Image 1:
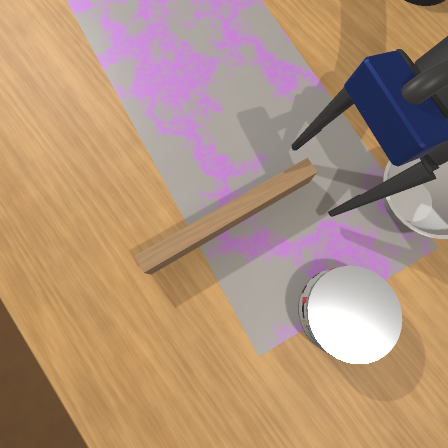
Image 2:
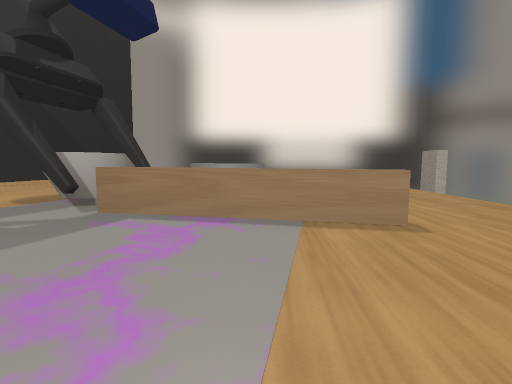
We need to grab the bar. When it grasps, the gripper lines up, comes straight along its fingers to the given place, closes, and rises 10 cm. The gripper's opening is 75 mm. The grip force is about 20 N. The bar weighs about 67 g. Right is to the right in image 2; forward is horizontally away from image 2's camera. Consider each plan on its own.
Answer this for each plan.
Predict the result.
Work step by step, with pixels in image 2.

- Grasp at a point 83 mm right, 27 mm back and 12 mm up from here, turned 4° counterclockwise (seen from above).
Open fingertips: (206, 172) and (243, 170)
Their height above the table: 29 mm
Way in: clear.
The fingers overlap it by 6 mm from their tips.
Width at the pads: 17 mm
Once gripped, the pads press on it head-on.
Weight: about 67 g
Center of mass: (240, 192)
The pads can hold that.
Answer: It's held firmly, and lifts cleanly.

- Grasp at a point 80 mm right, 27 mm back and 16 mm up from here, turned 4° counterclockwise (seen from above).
Open fingertips: (200, 165) and (238, 165)
Their height above the table: 33 mm
Way in: clear.
The fingers overlap it by 1 mm from their tips.
They meet a corner or a slope.
That's too steep for friction to hold.
Answer: It slips out of the fingers as they lift.

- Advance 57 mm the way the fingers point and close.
Open fingertips: (127, 264) and (190, 235)
Their height above the table: -27 mm
Way in: a finger hits the table at (89, 218).
Answer: A finger hits the table on the way in.

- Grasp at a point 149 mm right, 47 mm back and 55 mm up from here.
Open fingertips: (340, 78) and (339, 110)
Their height above the table: 71 mm
Way in: clear.
Between the pads: nothing. They close 49 mm short of it.
Answer: The fingers miss it, and close on air.

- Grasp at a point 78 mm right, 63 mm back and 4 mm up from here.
Open fingertips: (170, 195) and (235, 184)
Their height above the table: 20 mm
Way in: a finger hits the bar at (217, 168).
Answer: A finger hits the bar on the way in.
